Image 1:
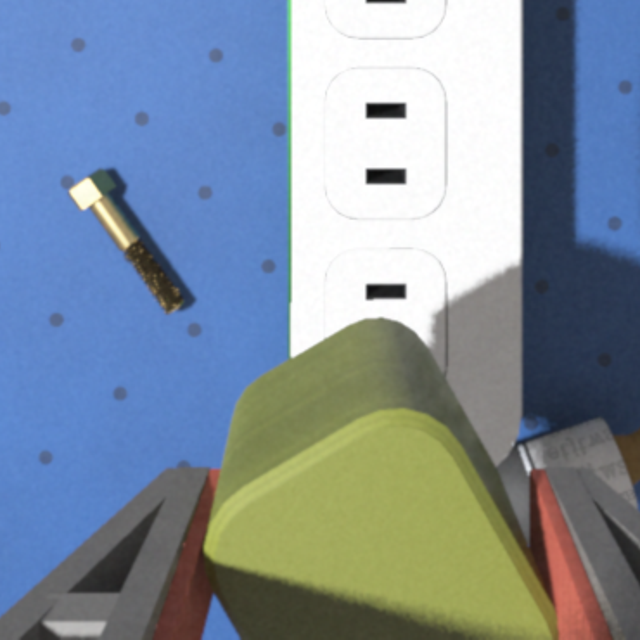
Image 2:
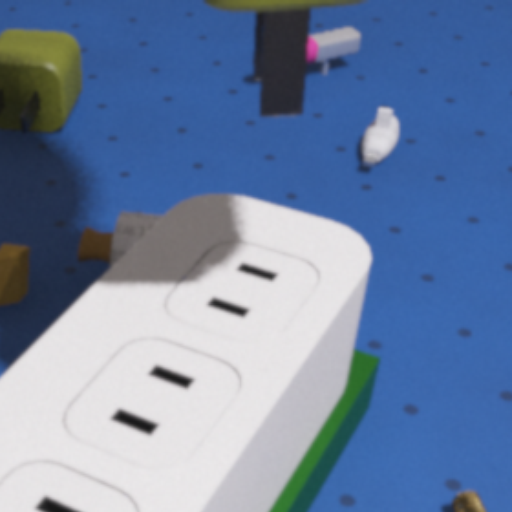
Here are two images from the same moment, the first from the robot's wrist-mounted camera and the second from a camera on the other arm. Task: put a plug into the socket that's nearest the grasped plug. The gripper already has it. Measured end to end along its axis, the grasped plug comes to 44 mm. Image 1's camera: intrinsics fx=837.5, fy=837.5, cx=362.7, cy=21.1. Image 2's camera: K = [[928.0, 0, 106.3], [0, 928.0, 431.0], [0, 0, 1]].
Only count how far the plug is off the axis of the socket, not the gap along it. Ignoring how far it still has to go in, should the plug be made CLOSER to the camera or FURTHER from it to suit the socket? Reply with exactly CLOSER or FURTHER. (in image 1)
FURTHER
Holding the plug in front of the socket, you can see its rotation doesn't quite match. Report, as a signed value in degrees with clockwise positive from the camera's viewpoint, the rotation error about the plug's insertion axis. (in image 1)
-29 degrees
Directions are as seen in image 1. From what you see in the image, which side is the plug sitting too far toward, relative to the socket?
The left
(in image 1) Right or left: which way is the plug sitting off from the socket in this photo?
left
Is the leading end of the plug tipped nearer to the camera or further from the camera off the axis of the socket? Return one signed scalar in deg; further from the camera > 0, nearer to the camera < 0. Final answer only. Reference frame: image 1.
0
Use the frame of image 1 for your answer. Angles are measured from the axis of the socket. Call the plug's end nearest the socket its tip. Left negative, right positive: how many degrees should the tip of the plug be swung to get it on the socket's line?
2°
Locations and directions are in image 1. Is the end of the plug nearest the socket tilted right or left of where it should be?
left
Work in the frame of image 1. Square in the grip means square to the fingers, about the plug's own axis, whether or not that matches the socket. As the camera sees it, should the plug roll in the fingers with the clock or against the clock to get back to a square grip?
with the clock
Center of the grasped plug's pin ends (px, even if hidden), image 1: [360, 391]
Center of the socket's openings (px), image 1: [385, 324]
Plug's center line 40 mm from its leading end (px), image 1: [382, 576]
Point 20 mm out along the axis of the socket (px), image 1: [390, 367]
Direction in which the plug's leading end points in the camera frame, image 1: [-0.06, 0.00, 1.00]
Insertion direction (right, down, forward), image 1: [-0.01, 0.00, 1.00]
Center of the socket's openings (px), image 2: [243, 289]
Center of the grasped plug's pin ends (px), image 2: [276, 96]
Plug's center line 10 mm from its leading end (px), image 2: [280, 30]
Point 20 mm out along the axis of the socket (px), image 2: [250, 197]
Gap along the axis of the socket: 42.5 mm
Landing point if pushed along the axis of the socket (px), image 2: [255, 314]
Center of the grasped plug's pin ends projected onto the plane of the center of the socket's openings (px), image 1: [358, 294]
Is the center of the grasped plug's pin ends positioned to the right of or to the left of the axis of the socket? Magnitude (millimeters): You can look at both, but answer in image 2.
Right, 2.7 mm
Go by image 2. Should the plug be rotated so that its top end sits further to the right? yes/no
yes
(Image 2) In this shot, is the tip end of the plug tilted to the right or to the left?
It's tilted to the right.
